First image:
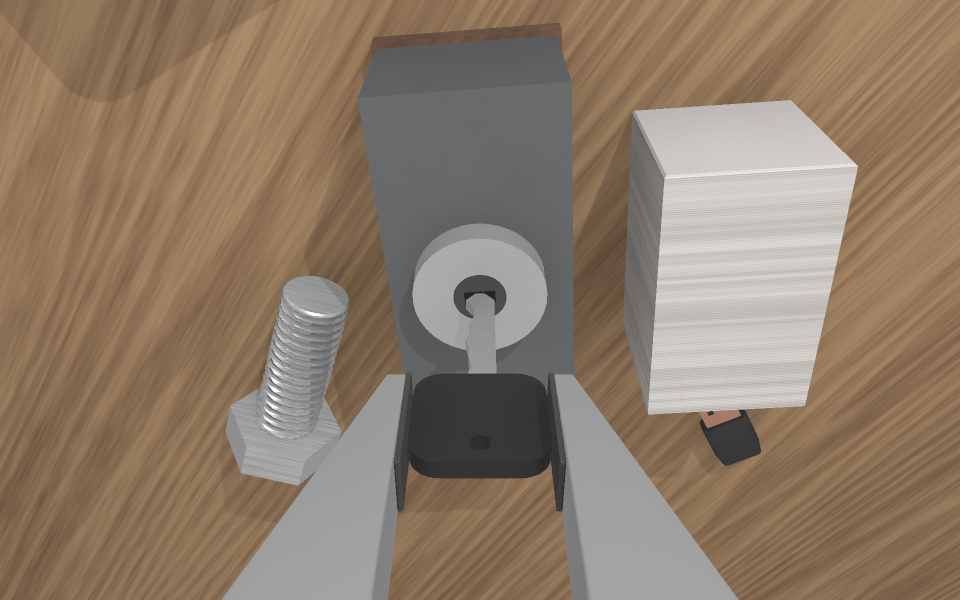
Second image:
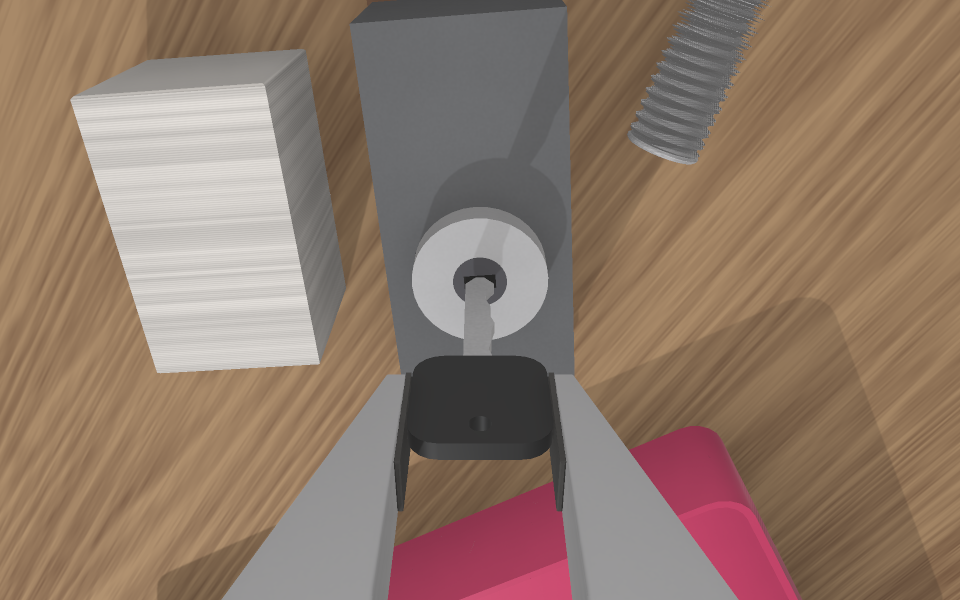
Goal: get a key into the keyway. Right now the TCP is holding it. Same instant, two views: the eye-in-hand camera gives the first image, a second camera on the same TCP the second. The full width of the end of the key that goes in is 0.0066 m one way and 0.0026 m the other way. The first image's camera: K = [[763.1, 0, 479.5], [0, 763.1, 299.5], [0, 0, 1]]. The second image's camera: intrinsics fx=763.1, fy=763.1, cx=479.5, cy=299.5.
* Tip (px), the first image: (479,298)
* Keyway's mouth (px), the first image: (479,297)
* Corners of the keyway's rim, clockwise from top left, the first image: (463,292), (495,290), (496,302), (464,304)
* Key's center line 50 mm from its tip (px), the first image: (479,441)
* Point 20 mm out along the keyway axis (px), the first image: (480,349)
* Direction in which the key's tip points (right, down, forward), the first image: [0.00, -0.51, 0.86]
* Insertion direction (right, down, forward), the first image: [0.00, -0.56, 0.83]
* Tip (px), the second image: (480,282)
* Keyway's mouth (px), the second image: (480,282)
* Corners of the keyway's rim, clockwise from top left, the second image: (463,276), (495,274), (496,287), (464,289)
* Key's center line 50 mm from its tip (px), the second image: (480,422)
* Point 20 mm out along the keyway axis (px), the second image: (479,324)
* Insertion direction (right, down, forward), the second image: [0.00, -0.47, 0.88]
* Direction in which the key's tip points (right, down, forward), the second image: [0.00, -0.51, 0.86]
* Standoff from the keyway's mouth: 0 mm
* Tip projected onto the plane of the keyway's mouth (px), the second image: (480,282)
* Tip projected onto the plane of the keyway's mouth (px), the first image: (479,297)
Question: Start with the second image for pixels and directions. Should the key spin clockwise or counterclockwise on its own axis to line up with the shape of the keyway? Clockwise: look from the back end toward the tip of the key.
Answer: Counterclockwise
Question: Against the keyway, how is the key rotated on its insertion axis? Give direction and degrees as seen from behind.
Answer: Clockwise 4°
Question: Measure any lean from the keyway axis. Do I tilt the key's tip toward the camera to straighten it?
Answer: No.
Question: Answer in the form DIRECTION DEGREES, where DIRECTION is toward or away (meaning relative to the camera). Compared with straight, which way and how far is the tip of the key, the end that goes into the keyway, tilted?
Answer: toward 3
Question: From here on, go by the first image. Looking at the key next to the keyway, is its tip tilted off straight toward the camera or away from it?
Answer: Its tip is tilted off away from the camera.
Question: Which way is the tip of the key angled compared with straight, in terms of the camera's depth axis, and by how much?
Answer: Away from the camera, 3°
